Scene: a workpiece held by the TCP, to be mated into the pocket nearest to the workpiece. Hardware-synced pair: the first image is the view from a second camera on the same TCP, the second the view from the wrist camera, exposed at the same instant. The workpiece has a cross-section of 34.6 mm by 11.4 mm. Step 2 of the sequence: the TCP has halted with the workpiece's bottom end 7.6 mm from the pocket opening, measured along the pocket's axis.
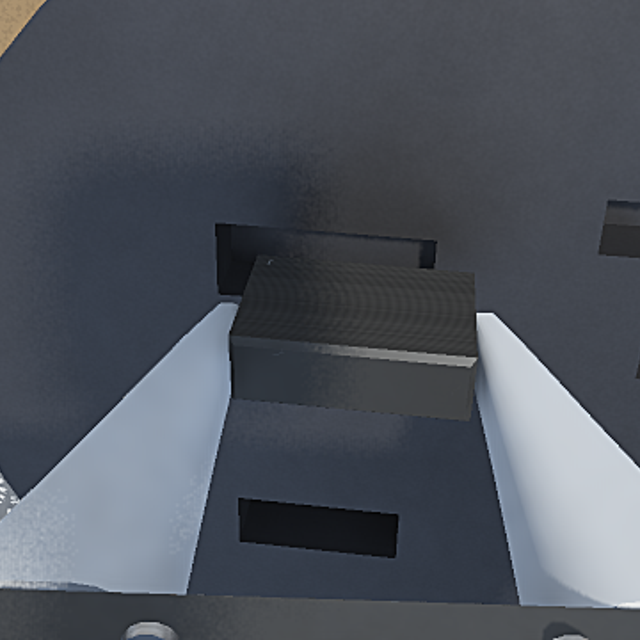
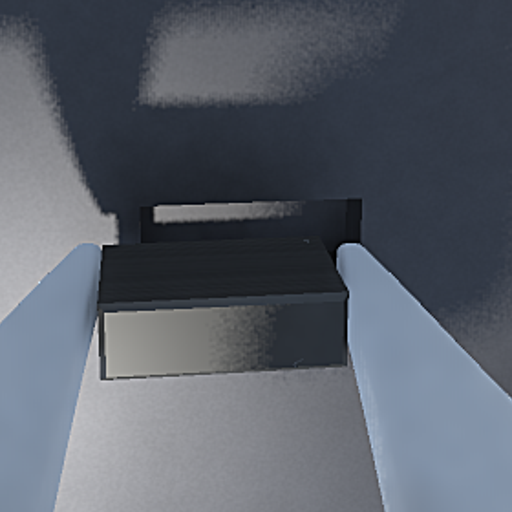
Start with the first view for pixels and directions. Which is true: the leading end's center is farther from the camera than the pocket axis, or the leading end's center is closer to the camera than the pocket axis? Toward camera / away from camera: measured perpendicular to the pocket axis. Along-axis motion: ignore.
closer
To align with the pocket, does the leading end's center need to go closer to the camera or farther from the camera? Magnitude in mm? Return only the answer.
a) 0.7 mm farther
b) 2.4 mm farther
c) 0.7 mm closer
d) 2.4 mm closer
b
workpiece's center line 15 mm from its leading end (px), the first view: (355, 348)
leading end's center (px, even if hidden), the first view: (364, 290)
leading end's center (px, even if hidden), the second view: (211, 271)
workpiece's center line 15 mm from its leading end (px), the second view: (220, 314)
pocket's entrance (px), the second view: (252, 242)
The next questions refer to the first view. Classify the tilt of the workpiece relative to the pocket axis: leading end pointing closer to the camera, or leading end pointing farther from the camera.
closer
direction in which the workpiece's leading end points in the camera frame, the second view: [-0.09, -0.22, 0.97]
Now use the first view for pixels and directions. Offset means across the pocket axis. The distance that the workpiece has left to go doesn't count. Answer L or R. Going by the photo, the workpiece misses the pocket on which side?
R
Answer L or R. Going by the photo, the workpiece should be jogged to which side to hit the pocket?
L
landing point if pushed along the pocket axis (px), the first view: (368, 265)
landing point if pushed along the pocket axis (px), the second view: (207, 251)
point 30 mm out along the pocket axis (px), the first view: (296, 381)
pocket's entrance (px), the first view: (324, 268)
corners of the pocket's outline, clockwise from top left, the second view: (139, 206), (362, 198), (359, 276), (142, 287)
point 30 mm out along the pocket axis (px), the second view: (280, 331)
